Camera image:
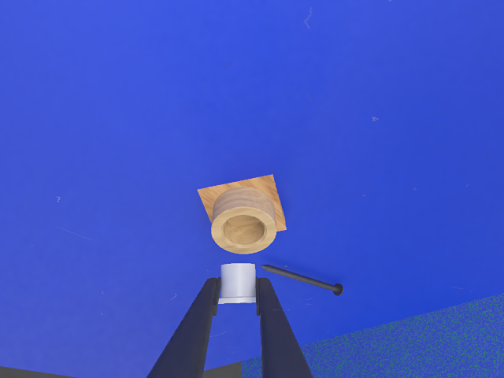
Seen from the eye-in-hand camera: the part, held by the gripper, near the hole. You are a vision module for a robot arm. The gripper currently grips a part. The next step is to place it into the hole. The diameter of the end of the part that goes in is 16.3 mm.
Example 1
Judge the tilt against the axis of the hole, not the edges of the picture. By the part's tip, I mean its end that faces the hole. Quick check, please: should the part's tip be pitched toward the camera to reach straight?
No
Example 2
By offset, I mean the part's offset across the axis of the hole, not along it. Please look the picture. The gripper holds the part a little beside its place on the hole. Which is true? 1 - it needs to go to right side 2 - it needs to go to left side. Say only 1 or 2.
1
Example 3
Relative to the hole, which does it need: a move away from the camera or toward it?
toward
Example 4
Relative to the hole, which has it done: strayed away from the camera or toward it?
away
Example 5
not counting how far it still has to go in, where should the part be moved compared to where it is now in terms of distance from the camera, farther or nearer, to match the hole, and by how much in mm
nearer, 15.2 mm
